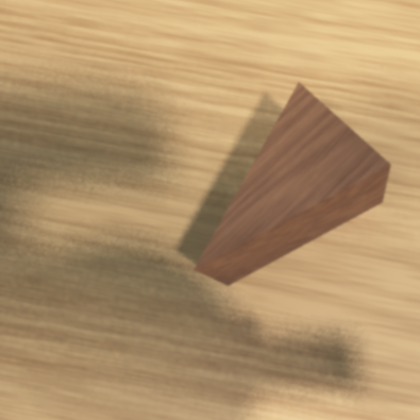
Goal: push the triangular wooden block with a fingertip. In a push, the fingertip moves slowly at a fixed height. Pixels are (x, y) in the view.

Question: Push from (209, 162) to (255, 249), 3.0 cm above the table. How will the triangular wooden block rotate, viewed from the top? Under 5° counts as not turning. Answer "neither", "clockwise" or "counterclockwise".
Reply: counterclockwise
